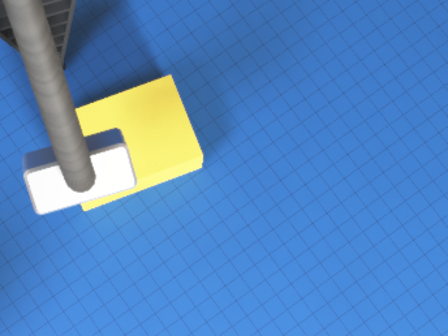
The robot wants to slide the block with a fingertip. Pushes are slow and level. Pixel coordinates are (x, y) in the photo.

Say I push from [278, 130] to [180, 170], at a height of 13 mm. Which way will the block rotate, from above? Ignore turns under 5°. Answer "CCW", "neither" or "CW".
CW

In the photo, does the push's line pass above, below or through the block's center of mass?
Below it

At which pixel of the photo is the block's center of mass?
[127, 143]

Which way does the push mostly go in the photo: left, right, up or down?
left
